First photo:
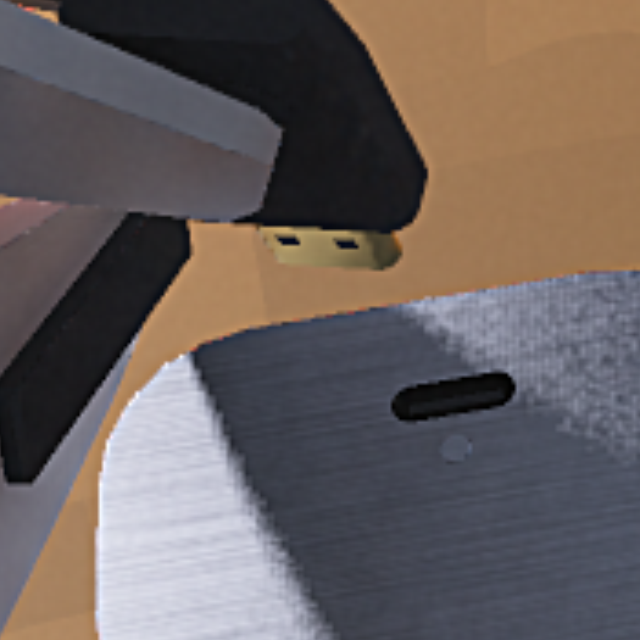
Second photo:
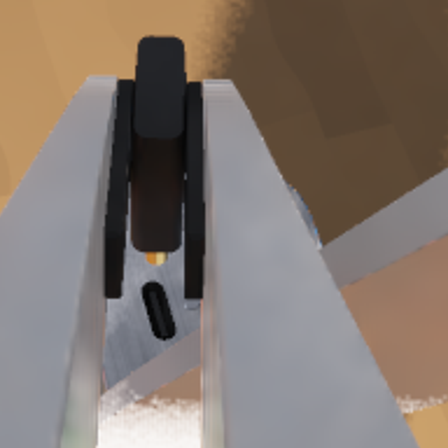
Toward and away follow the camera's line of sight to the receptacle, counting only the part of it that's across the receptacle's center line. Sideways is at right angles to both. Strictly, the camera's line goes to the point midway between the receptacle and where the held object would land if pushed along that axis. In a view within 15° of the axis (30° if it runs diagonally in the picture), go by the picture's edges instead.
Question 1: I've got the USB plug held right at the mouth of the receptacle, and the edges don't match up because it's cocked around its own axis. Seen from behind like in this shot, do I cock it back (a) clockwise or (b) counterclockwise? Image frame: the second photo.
b
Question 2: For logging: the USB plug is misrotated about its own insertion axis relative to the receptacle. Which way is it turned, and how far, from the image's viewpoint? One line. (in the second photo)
clockwise 15 degrees
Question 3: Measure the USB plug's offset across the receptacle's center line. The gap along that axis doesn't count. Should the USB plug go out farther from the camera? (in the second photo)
Yes
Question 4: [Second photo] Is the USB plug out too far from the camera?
No
